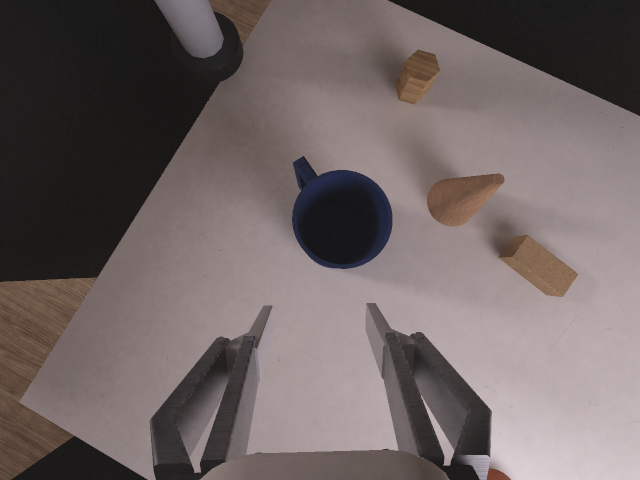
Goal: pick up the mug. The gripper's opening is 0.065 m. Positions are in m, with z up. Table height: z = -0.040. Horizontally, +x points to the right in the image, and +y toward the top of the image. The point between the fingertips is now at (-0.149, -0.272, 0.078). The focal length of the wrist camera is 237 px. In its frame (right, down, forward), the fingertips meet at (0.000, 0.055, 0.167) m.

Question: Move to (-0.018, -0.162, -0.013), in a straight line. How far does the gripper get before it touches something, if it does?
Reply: About 0.052 m
